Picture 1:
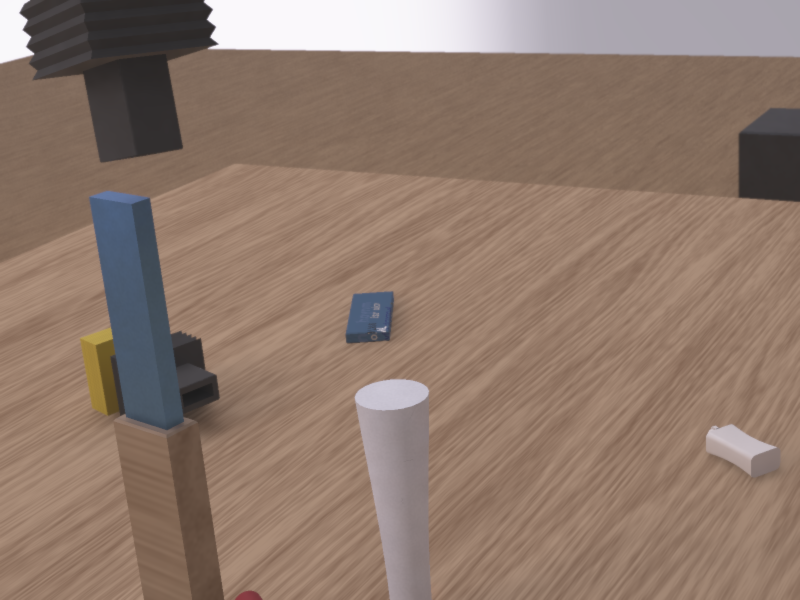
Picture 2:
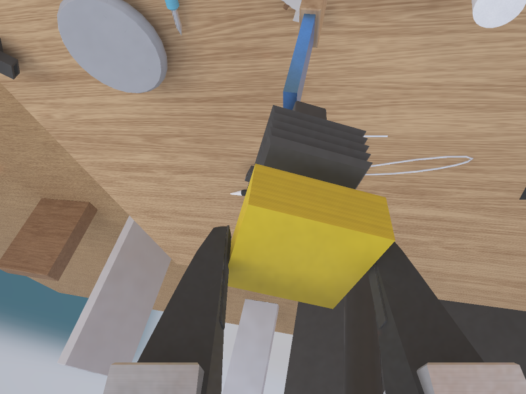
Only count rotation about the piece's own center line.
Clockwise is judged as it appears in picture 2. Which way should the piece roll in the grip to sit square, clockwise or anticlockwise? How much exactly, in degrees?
anticlockwise, 16°
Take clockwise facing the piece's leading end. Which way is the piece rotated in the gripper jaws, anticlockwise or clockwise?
anticlockwise
